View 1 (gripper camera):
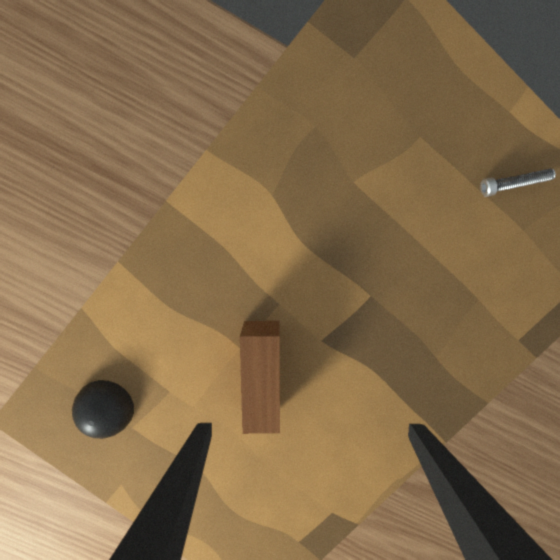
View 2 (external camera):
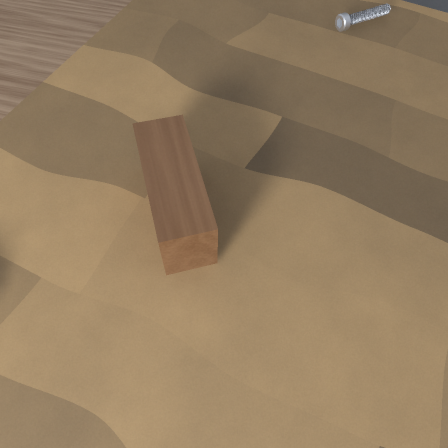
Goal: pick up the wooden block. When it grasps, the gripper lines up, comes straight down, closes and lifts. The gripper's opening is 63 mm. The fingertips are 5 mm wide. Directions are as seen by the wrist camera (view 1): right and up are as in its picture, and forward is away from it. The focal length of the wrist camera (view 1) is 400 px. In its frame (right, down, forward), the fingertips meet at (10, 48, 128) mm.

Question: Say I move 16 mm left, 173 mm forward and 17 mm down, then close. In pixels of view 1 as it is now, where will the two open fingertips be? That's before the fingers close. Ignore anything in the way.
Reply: (229, 366) and (313, 366)

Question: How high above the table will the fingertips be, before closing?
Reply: 7 mm

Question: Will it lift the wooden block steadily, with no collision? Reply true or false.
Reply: true
